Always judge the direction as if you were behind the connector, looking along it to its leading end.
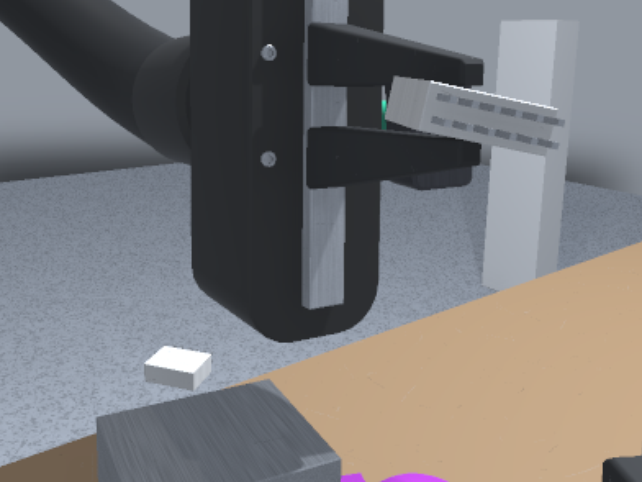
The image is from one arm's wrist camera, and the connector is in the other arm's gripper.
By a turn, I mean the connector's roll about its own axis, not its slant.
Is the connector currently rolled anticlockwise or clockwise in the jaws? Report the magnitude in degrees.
anticlockwise, 11.2°

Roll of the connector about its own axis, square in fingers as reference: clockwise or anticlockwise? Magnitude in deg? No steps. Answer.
anticlockwise, 11.2°

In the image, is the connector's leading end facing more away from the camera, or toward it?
toward
